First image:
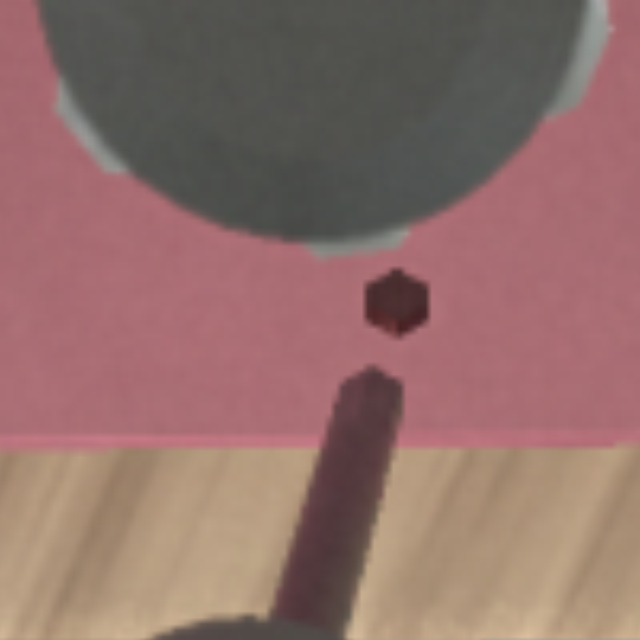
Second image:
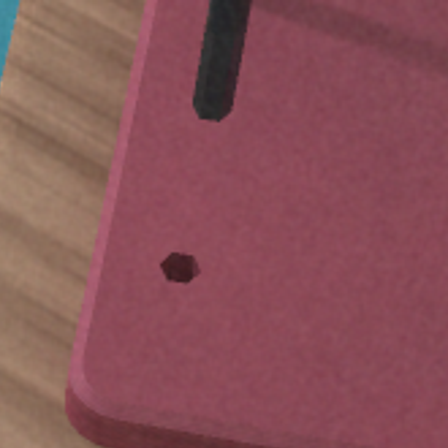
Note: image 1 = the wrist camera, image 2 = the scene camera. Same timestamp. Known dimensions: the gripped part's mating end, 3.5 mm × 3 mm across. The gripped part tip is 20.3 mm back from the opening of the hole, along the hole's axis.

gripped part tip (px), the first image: (372, 398)
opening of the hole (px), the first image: (396, 303)
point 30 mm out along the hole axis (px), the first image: (385, 452)
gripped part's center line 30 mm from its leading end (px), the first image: (320, 579)
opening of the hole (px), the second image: (180, 267)
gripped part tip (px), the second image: (211, 109)
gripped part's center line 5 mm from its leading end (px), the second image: (219, 67)
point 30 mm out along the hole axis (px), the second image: (223, 37)
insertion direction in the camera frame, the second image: [-0.01, 0.49, 0.87]
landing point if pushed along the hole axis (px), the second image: (182, 260)
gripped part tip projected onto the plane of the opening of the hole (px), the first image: (380, 301)
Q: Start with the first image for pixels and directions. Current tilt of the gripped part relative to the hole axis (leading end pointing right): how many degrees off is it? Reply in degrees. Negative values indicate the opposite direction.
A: 3
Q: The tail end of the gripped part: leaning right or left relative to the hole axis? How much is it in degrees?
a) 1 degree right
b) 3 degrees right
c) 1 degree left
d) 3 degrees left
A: d
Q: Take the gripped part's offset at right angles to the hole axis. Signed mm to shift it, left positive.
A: -0.9 mm
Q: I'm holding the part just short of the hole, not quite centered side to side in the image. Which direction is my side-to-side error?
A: Leftward.
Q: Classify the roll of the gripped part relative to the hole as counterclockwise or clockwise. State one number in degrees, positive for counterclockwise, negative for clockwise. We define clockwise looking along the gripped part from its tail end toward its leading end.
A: 0
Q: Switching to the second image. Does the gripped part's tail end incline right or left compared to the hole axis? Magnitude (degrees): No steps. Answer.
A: 0 degrees
